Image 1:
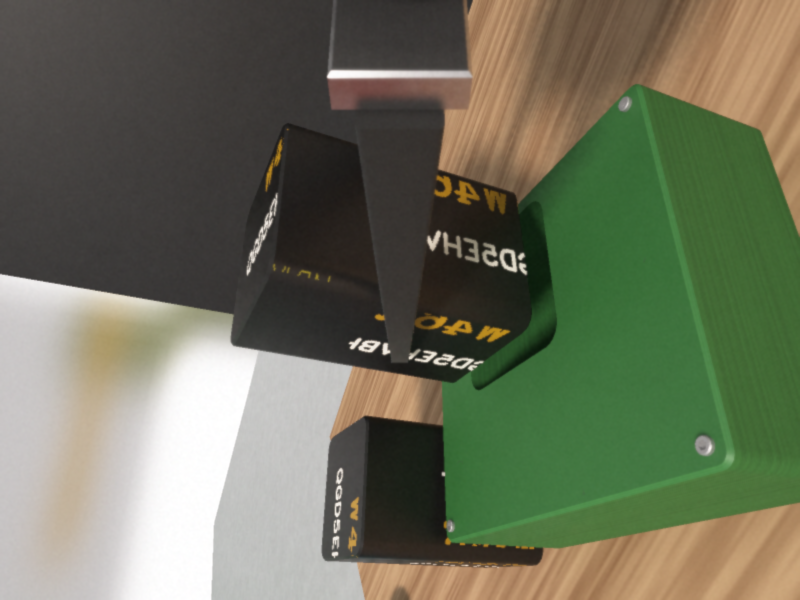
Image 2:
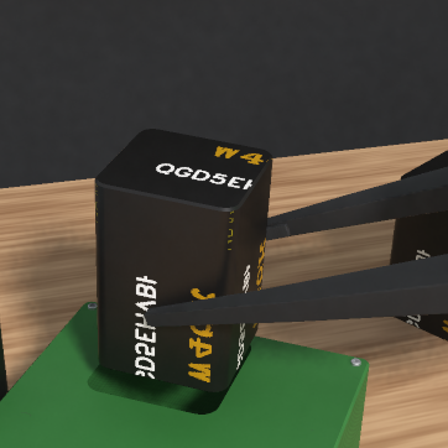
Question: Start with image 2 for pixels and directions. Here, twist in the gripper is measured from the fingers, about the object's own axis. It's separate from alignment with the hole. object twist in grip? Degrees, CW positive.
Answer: -2°

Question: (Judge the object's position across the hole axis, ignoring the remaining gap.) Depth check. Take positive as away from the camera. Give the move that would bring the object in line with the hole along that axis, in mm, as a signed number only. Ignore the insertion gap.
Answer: +2.9

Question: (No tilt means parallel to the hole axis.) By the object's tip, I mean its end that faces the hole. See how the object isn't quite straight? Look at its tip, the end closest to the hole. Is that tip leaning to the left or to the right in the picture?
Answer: Left

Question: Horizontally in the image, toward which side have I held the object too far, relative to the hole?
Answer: The right.

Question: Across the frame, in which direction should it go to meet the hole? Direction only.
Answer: left

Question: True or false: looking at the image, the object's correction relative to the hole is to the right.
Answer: False

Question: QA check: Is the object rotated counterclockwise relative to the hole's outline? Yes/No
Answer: Yes

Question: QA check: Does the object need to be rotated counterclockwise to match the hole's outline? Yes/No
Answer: No

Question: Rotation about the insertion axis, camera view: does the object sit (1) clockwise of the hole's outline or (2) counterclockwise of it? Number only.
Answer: 2
